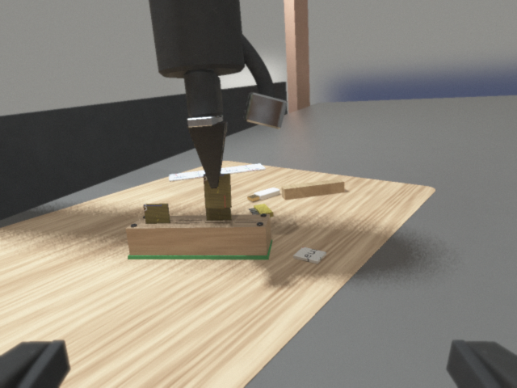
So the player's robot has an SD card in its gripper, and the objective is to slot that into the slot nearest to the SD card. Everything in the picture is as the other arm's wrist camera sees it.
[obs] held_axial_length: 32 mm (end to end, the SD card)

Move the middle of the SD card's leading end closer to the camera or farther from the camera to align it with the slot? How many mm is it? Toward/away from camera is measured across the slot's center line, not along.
Hard to tell from this view: probably between 6 mm closer and 7 mm farther. A closer look or another angle would help.

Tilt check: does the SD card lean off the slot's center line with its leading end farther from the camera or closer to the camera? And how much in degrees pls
3 degrees farther

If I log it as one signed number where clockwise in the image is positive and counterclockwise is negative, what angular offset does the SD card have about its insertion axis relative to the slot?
-9°

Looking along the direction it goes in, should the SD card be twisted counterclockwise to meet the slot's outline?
No.

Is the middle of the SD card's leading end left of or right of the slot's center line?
Right
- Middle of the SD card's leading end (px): [218, 207]
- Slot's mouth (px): [217, 222]
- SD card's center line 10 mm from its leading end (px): [217, 197]
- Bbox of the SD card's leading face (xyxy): [205, 207, 231, 208]
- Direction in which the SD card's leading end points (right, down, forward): [0.02, 0.96, 0.28]
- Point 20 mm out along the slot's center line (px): [215, 201]
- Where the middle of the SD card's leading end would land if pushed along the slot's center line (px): [219, 223]
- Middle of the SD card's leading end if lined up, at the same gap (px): [215, 207]
